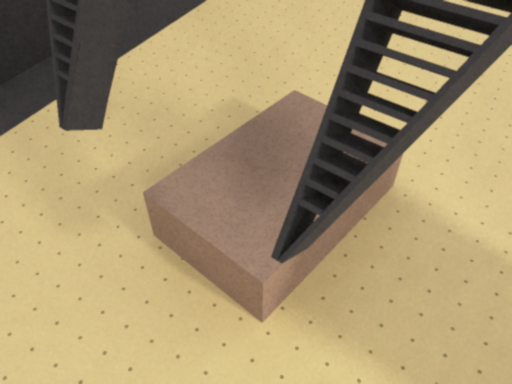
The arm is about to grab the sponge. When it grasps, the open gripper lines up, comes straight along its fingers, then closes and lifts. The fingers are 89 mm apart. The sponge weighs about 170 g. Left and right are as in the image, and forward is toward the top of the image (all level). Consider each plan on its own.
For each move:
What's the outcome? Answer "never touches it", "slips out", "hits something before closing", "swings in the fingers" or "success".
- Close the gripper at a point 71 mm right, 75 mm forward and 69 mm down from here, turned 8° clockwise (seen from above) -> hits something before closing
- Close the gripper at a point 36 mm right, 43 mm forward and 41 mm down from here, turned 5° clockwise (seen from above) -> success
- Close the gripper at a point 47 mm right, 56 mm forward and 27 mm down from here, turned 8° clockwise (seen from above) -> never touches it
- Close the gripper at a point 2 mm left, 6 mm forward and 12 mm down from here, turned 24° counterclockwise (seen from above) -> never touches it
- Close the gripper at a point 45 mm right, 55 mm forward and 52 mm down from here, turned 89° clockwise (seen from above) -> hits something before closing
